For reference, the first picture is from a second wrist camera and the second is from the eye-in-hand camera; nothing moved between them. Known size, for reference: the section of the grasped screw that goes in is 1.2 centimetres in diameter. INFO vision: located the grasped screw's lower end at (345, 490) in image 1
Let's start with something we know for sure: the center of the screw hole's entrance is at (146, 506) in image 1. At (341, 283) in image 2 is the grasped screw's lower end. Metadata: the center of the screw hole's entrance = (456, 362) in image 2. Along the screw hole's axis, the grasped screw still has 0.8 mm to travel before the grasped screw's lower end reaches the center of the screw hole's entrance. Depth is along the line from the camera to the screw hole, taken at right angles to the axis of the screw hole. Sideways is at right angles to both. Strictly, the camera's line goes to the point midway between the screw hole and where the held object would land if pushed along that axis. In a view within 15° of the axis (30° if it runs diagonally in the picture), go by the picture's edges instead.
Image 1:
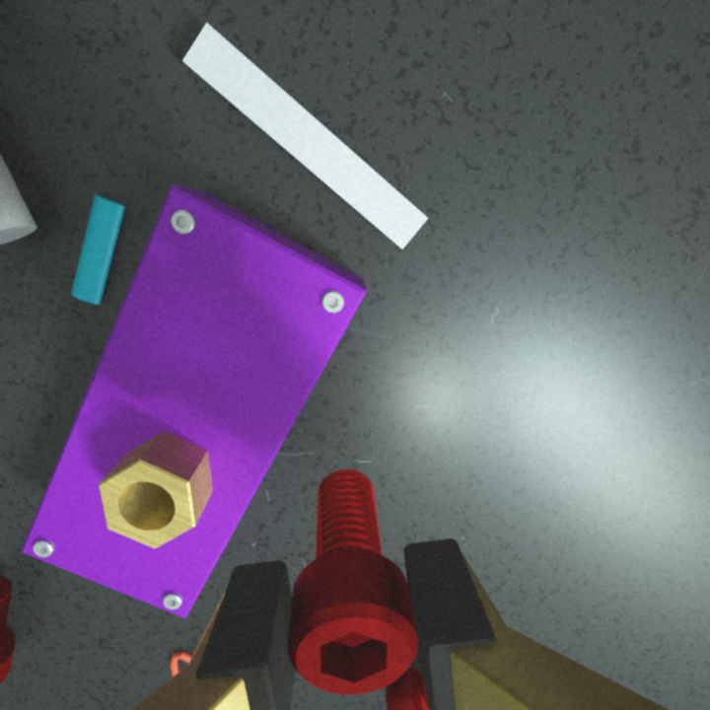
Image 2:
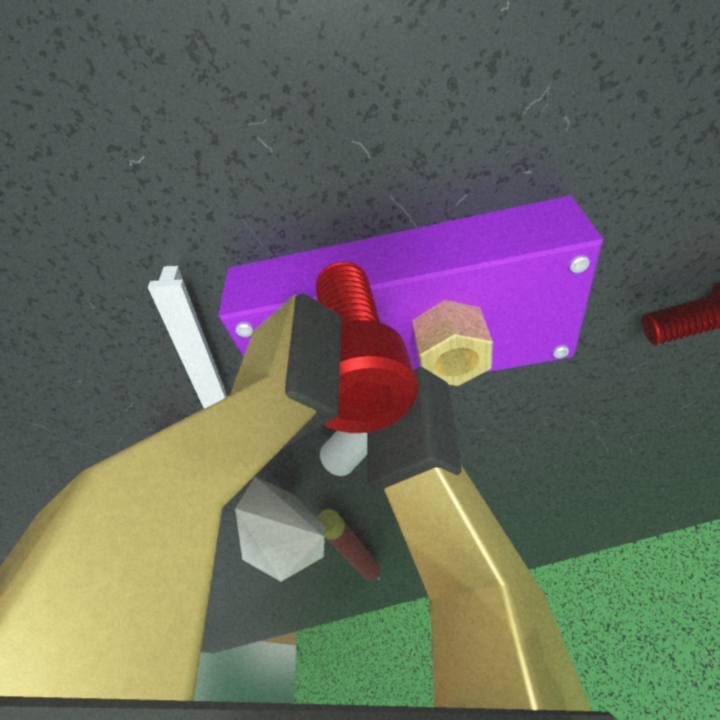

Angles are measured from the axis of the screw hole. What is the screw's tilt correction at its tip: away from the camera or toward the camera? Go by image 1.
The tip needs 5° away from the camera.
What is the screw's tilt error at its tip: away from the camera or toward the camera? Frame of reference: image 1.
The tip is off by 5° toward the camera.
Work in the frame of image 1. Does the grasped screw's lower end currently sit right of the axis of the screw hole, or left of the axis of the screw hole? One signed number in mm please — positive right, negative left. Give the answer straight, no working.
39
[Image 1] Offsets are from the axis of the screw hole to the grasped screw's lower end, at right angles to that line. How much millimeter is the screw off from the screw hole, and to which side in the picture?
39 mm to the right
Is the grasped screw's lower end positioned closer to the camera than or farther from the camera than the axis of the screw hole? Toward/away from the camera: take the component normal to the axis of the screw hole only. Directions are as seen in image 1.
Closer
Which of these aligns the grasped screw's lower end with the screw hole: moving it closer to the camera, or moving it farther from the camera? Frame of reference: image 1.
Farther
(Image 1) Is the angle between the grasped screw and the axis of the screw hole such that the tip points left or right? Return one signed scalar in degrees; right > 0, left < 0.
-4
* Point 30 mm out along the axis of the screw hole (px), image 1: (60, 628)
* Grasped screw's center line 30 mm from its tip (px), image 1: (352, 624)
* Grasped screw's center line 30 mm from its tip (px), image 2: (360, 381)
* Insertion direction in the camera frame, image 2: [-0.06, -0.74, 0.66]
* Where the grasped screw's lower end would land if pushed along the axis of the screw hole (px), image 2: (341, 281)
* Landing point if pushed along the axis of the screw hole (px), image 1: (345, 488)
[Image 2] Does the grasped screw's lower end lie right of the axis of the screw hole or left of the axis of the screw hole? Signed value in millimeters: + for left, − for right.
24
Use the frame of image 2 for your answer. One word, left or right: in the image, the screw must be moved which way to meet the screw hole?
right
